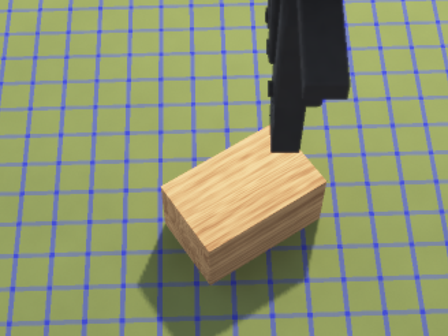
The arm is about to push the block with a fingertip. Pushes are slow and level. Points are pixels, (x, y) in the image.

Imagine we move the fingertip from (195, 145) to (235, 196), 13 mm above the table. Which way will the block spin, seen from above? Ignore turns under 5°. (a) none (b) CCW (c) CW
a
